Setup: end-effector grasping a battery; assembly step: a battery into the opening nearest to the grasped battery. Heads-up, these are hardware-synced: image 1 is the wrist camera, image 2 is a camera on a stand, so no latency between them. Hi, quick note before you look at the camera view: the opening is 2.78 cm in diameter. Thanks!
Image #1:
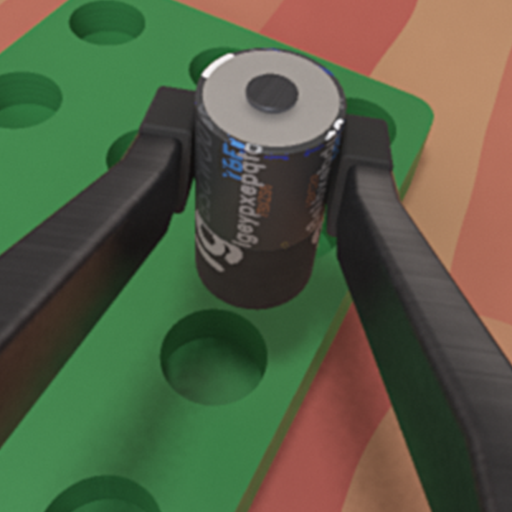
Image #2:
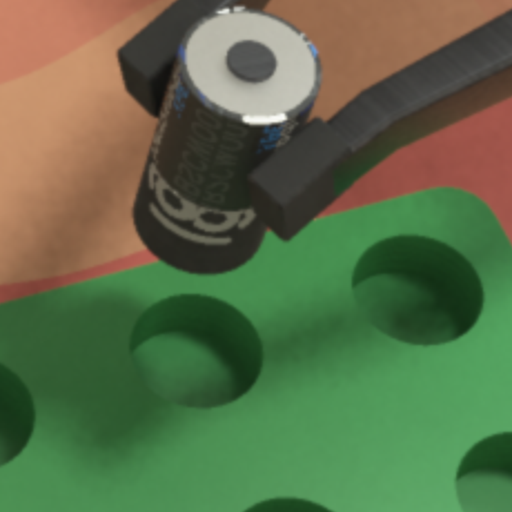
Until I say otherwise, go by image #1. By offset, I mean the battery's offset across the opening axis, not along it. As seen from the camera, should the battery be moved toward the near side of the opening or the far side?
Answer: near
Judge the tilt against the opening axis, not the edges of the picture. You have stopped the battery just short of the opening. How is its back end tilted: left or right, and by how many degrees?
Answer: Left, 2°
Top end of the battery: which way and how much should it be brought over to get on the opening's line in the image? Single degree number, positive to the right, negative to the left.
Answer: 2°
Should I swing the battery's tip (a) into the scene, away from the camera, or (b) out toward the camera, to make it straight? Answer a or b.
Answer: b
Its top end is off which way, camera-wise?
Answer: Toward the camera.
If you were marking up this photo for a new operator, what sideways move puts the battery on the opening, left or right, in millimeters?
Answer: Left, 6.4 mm
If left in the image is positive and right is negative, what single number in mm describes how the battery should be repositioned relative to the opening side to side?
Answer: +6.4 mm
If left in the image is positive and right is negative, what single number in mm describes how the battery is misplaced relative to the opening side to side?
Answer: -6.4 mm
